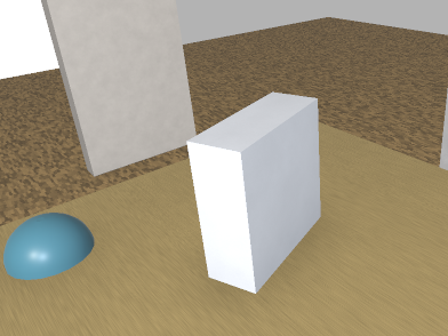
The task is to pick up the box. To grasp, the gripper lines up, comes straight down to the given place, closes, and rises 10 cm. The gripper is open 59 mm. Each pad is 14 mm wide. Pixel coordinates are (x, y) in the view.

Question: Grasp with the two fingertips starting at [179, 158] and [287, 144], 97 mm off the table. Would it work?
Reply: No.
